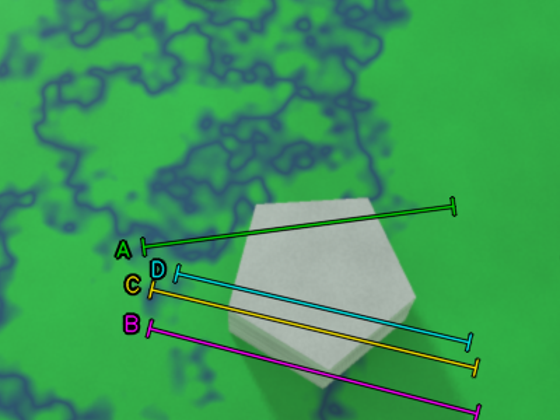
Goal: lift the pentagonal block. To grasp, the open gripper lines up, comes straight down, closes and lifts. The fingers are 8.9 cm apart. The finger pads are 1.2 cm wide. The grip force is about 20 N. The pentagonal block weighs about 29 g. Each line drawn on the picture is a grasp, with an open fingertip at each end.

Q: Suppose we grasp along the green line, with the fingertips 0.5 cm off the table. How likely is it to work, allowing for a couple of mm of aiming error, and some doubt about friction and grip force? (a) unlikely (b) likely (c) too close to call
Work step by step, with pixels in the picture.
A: Open fingertips: [143, 247] and [453, 206]
Way in: clear.
The fingers overlap it by 1.5 cm from their tips.
Width at the pads: 3.3 cm
Once gripped, the pads press on it about 20° from head-on.
Weight: about 29 g
Center of mass: [316, 286], 1.9 cm horizontally from the middle of where it's gripped
The pads can hold that.
Answer: b
